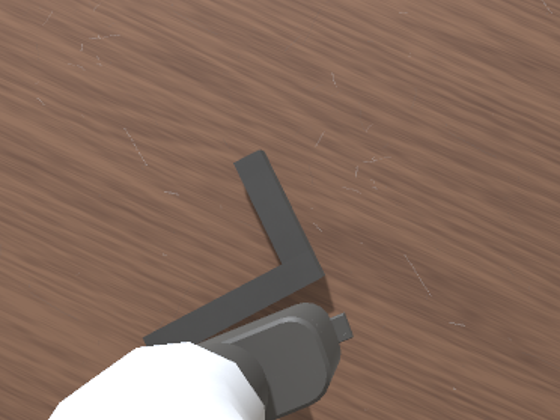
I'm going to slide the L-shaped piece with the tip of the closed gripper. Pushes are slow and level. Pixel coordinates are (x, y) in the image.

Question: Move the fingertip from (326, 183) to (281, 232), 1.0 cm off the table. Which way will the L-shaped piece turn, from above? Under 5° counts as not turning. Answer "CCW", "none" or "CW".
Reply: none
